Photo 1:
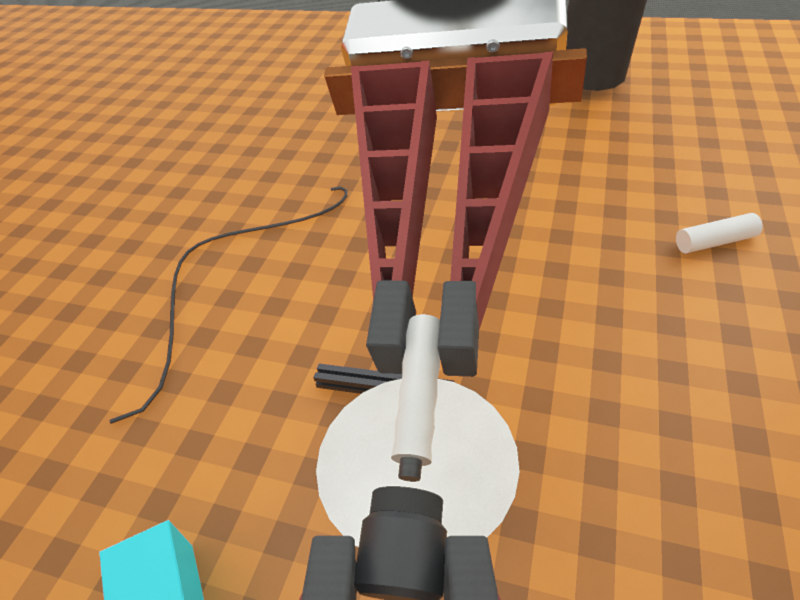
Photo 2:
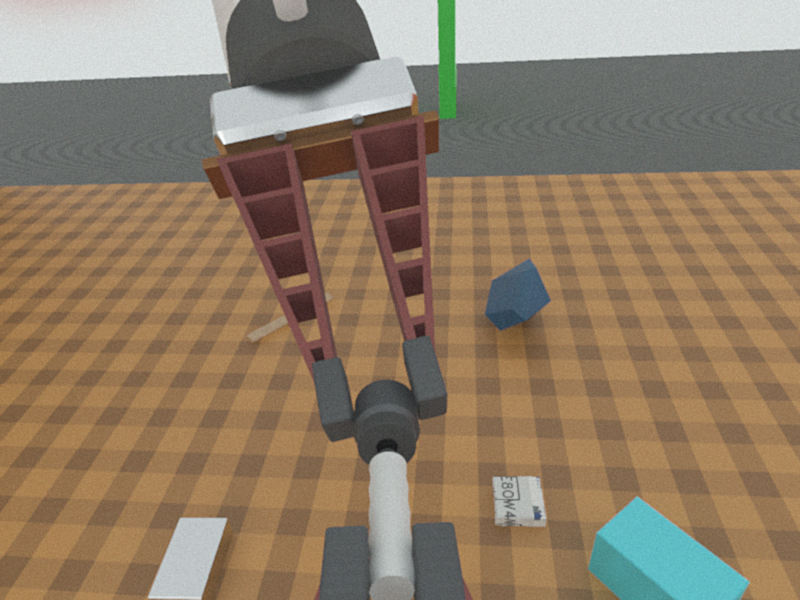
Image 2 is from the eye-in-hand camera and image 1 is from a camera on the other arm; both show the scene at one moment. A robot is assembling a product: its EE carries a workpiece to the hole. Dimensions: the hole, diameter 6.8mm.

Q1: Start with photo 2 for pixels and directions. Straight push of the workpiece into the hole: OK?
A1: Yes. It's lined up and straight, so slide it straight in.
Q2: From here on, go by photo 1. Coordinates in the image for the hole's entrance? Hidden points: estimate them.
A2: (407, 495)
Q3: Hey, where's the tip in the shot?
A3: (409, 478)
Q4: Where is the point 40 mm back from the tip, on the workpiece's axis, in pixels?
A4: (423, 343)
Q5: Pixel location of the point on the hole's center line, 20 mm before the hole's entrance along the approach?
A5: (415, 421)
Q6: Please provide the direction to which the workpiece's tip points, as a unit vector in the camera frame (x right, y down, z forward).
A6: [-0.12, 0.85, -0.52]
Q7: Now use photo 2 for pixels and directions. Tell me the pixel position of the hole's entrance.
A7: (387, 447)
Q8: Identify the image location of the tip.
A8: (387, 456)
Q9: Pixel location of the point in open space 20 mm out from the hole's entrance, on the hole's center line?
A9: (388, 493)
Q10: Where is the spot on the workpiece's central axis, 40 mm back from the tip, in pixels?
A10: (391, 565)
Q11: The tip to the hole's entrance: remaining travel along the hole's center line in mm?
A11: 4 mm
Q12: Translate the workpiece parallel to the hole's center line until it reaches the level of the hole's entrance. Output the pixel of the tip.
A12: (387, 447)
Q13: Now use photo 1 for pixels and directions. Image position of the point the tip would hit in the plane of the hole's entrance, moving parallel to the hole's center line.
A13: (407, 495)
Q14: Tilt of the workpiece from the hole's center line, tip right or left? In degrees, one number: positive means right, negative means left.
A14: 0
